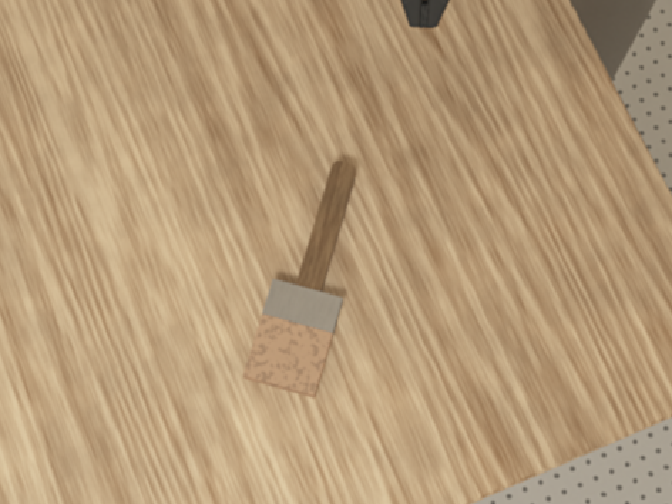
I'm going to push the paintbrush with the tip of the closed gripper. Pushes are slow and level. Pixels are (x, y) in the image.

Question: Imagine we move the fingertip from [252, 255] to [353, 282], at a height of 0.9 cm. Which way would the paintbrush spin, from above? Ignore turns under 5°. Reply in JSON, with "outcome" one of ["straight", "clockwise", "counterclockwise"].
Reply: {"outcome": "clockwise"}
